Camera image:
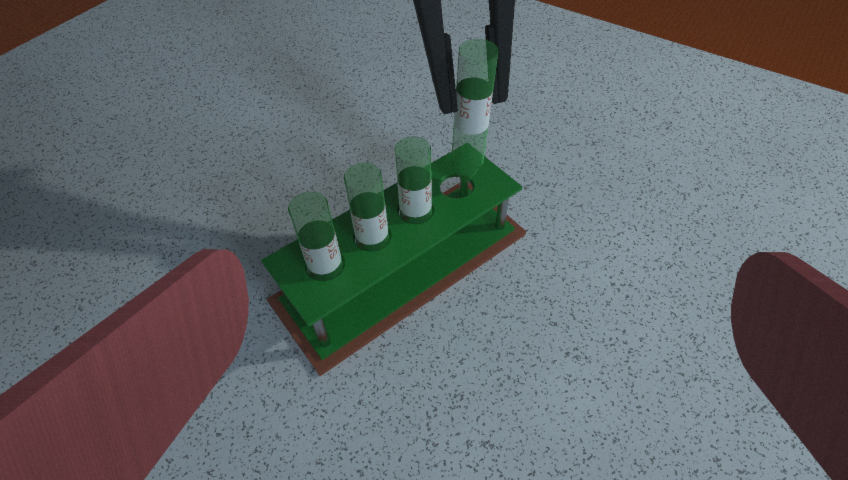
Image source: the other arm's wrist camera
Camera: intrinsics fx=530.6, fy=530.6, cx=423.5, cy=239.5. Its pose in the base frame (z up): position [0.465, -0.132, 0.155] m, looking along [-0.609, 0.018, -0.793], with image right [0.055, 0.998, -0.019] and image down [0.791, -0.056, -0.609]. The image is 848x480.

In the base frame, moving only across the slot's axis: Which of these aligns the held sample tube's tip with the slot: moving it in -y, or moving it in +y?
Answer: -y
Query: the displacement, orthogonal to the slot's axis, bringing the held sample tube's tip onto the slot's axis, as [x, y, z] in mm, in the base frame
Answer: [0.5, -4.1, 0.0]
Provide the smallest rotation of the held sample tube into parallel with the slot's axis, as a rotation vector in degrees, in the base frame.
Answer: [2, 0, 0]
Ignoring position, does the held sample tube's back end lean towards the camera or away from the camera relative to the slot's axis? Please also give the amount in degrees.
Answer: Away, 1 deg
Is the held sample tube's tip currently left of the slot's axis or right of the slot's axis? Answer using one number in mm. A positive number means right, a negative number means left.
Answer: 4.0
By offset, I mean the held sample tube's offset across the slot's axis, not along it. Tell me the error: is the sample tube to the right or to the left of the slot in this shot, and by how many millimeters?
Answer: To the right, 4.0 millimeters
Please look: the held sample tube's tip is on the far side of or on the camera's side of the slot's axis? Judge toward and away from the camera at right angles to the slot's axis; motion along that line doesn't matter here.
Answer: Far side
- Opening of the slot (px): [456, 185]
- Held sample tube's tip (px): [465, 180]
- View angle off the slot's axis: 43 deg
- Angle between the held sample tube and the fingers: 21 deg
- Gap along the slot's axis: 2.7 mm
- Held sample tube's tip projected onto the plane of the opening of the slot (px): [464, 184]
